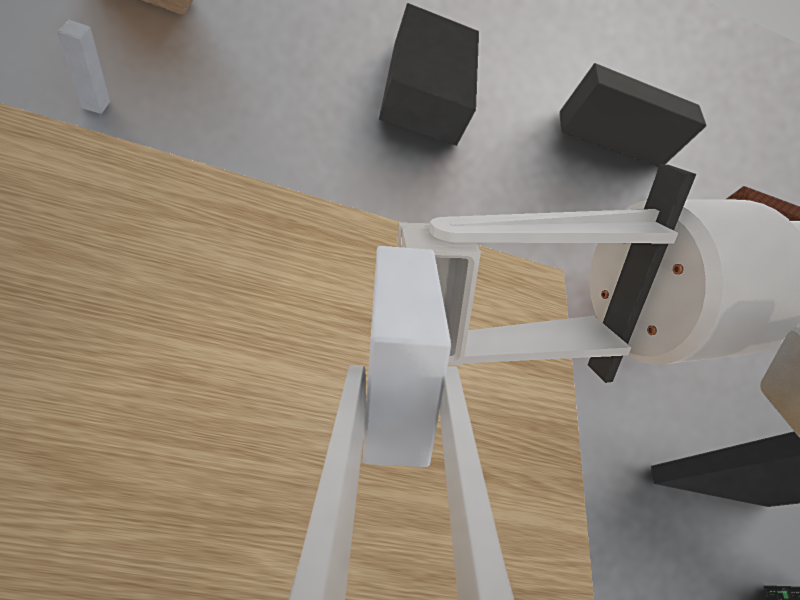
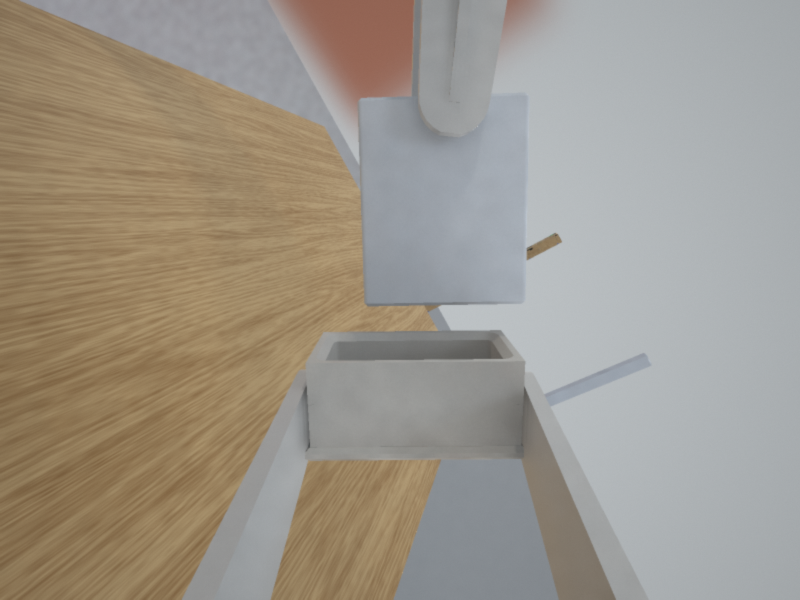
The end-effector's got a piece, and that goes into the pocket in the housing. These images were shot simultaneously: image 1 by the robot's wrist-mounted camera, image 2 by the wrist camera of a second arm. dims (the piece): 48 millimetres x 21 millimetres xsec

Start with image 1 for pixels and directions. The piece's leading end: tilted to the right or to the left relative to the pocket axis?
right
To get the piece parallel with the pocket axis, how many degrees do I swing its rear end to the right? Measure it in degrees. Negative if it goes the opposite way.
+3
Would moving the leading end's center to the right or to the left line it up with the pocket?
right
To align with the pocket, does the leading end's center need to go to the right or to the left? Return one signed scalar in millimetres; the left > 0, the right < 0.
-13.9
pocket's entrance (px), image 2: [413, 344]
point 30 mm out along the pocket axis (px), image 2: [413, 239]
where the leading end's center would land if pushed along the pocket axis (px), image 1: [398, 291]
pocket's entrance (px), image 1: [437, 312]
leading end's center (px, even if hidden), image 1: [400, 302]
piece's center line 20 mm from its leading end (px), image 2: [441, 236]
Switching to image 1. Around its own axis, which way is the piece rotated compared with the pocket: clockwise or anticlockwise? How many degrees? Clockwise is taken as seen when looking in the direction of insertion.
2° clockwise
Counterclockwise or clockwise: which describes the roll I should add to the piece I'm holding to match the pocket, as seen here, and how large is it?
Counterclockwise, 2°.
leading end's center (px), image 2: [442, 300]
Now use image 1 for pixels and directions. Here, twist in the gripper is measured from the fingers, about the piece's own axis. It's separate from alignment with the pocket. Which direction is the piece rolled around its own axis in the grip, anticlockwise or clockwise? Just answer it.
clockwise
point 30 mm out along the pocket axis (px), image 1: [448, 354]
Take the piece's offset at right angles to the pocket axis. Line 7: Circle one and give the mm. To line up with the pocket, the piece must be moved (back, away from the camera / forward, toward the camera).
Back, away from the camera, 13.8 mm
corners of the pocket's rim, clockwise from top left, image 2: [334, 335], [491, 333], [506, 356], [322, 358]
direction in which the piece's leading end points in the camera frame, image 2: [0.02, 0.99, 0.15]
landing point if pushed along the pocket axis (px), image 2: [442, 328]
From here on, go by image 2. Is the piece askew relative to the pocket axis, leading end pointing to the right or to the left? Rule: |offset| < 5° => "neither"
neither
